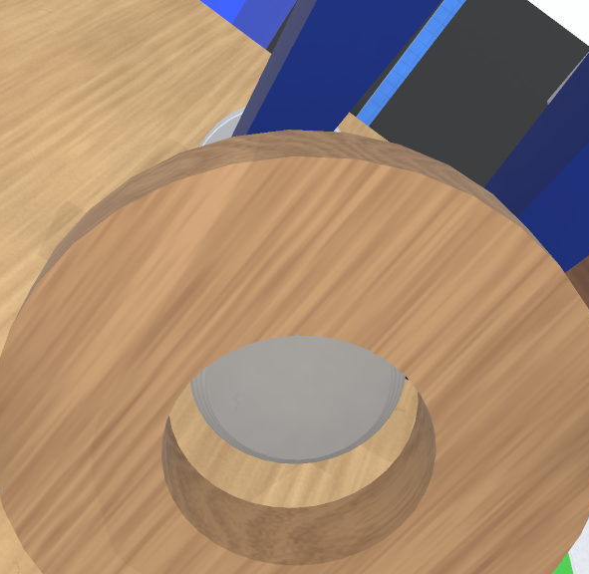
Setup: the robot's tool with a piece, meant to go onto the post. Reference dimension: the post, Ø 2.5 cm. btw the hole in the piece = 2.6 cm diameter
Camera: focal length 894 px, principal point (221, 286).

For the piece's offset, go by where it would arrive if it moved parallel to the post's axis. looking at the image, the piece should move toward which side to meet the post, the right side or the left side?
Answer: the right side
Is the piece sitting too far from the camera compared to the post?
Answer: No
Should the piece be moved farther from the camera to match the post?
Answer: Yes
